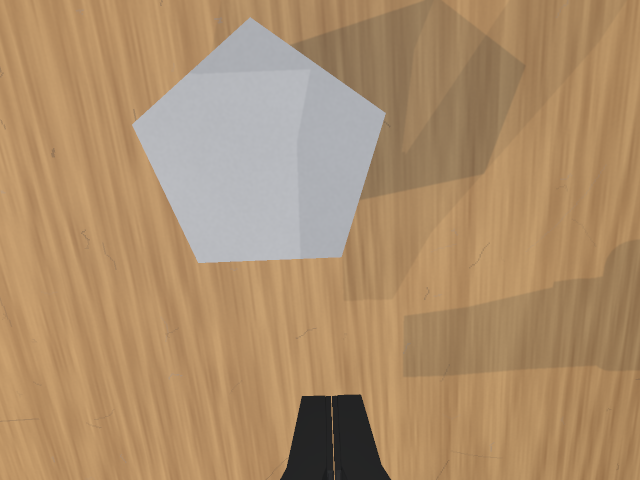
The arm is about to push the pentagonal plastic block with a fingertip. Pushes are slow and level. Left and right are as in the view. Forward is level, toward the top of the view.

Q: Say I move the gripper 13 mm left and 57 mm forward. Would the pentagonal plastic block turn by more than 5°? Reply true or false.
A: false
